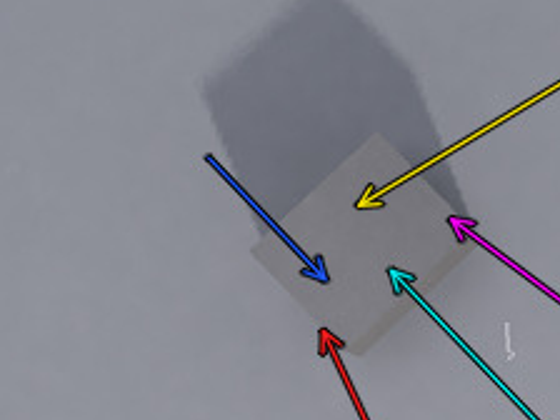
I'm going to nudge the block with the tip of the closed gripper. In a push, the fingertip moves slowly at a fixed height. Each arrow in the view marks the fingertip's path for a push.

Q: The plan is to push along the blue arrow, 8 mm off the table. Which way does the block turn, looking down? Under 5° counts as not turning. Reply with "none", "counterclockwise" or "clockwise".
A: counterclockwise
